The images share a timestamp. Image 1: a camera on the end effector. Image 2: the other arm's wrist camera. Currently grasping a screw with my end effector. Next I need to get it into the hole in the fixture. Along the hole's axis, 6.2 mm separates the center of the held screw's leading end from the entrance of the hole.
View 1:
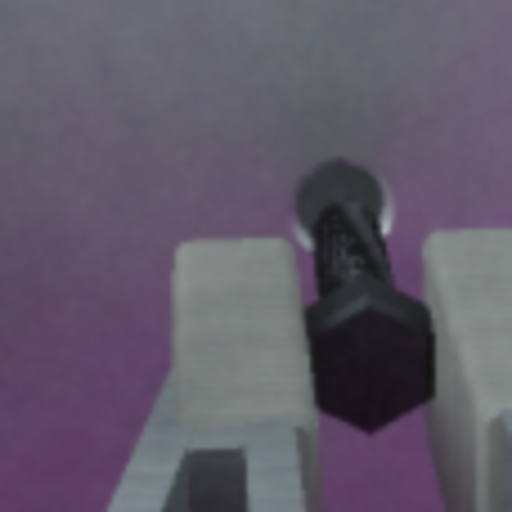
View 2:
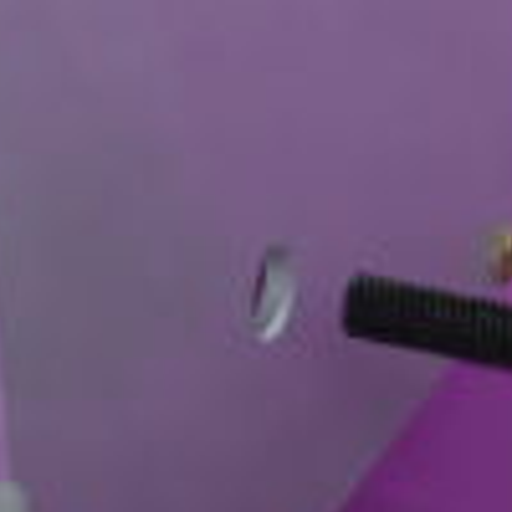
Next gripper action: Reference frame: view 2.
It's lined up and straight, so guide it straight in.
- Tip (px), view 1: x=346, y=233
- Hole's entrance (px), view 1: x=340, y=209
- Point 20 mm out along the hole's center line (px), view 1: x=359, y=304
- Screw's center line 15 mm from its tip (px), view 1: x=359, y=308
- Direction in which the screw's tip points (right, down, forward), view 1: [-0.12, -0.35, 0.93]
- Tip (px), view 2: x=352, y=303
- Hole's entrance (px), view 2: x=274, y=290
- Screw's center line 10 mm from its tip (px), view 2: x=480, y=331
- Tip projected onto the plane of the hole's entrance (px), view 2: x=274, y=287
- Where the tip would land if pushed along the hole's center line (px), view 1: x=340, y=205
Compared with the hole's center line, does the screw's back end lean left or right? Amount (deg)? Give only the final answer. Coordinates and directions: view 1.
0 deg
